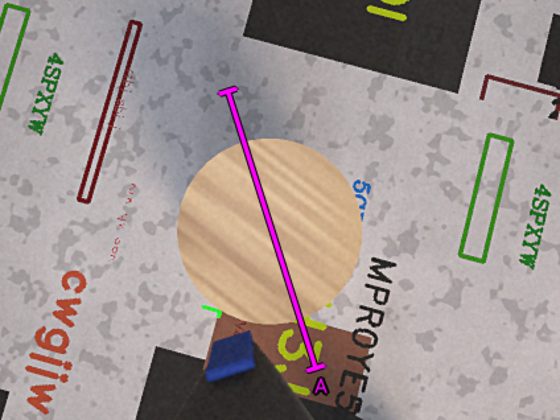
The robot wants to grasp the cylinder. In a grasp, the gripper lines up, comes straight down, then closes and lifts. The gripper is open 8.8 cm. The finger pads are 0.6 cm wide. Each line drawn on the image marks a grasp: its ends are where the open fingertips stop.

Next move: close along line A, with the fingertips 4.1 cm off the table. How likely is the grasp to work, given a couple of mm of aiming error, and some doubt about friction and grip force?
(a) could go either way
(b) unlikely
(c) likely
c
